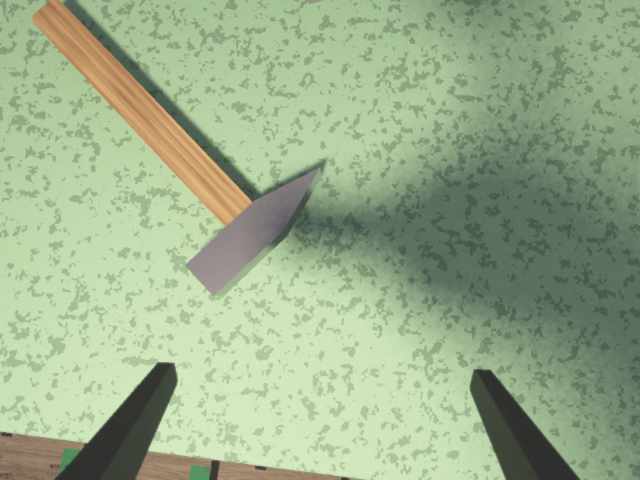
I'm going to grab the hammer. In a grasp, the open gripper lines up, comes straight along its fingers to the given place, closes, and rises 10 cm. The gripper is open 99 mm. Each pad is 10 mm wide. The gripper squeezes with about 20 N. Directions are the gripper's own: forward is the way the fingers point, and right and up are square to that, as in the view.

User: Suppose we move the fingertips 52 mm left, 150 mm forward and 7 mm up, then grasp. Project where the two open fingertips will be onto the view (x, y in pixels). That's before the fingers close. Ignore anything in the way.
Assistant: [183, 206] and [322, 208]

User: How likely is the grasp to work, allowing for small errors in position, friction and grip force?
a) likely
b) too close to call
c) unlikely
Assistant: c

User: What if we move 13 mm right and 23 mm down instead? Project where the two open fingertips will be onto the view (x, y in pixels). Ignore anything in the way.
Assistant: [222, 421] and [496, 427]

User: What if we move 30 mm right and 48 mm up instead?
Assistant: [255, 242] and [610, 248]
